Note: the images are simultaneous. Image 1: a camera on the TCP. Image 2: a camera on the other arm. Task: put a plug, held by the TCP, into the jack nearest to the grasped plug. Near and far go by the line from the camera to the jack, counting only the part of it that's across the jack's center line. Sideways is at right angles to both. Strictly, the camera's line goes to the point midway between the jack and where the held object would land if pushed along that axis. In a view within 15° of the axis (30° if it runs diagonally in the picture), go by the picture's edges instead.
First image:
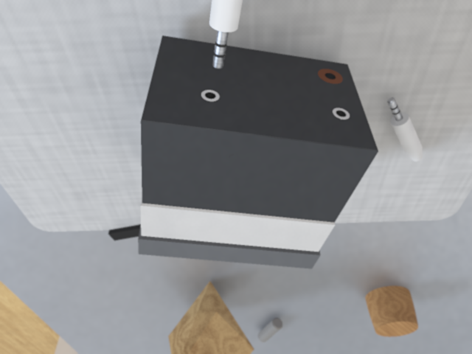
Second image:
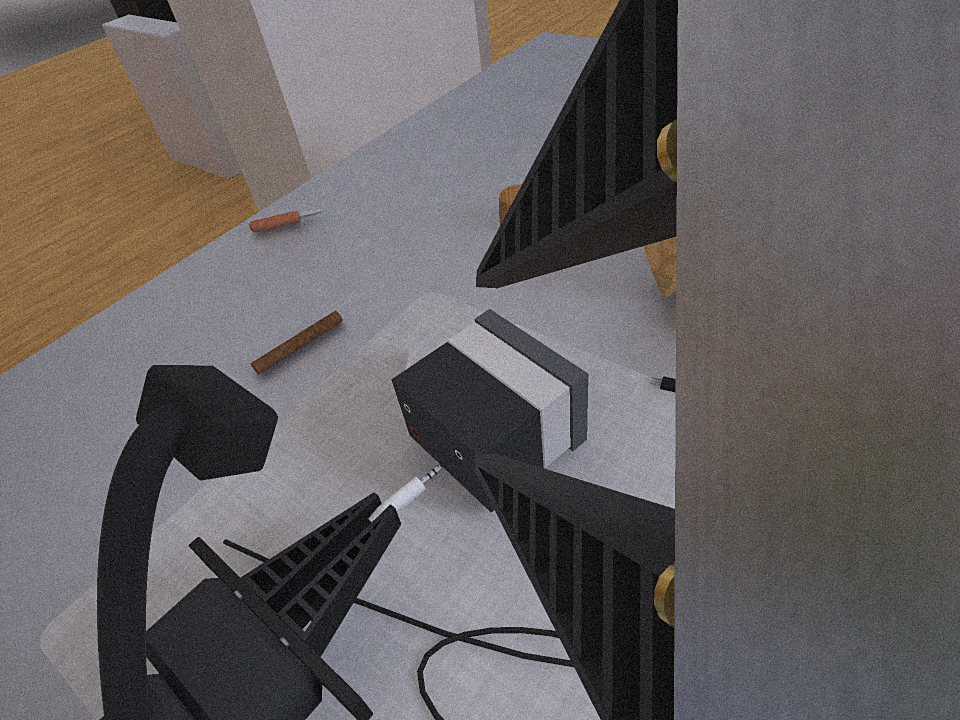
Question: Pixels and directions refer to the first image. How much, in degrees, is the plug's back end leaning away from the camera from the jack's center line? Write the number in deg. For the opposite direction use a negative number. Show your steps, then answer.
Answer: Tip at (217, 66)
20 mm back along its center line: (226, 5)
If it were straight, that would be at (227, 6)
The difference has a component of 1.0 px away from the camera
At about 1.55 px/mm, that's 1.0 / 1.55 = 0.6 mm
Its back end leans asin(0.6 / 20) = 2° that way, so its tip points towards the camera
So: 2

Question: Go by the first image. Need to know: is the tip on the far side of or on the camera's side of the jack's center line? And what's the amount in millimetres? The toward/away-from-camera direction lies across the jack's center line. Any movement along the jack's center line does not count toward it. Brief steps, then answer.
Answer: The first image: tip at (217, 66), jack at (210, 95)
The second image: tip at (441, 466), jack at (458, 454)
Let g be the gap along the axis, d the offset away from the first image's camera, and s the offset to the right in the first image
s ≈ 1.0 mm
In the first image it looks 9.4 mm out along the axis: 0.81 g + 0.59 d = 9.4
In the second image it looks -0.7 mm across the axis (down is positive): 0.5 d - 0.86 s = -0.7
Solving: g = 11.4 mm, d = 0.3 mm
So: Far side, 0.3 mm

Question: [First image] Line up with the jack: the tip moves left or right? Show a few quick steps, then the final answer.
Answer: Tip at (217, 66), jack at (210, 95)
Gap along the axis ≈ 11.4 mm
Pushed straight in, it lands at (213, 95)
Its miss has a component of 2.9 px right
Scale that way ≈ 2.92 px/mm
Offset = 2.9 / 2.92 = 1.0 mm
So: Left
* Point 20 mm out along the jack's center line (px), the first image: (218, 42)
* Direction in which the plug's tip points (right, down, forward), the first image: [-0.16, 0.68, 0.71]
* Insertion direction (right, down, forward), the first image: [-0.17, 0.66, 0.73]
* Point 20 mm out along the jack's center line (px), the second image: (429, 477)
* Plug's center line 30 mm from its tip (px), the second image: (396, 503)
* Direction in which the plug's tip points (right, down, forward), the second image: [0.73, -0.56, 0.39]
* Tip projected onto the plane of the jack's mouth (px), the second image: (457, 453)

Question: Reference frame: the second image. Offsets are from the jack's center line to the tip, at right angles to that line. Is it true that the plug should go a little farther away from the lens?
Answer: No

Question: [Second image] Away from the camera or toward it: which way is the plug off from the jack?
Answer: away
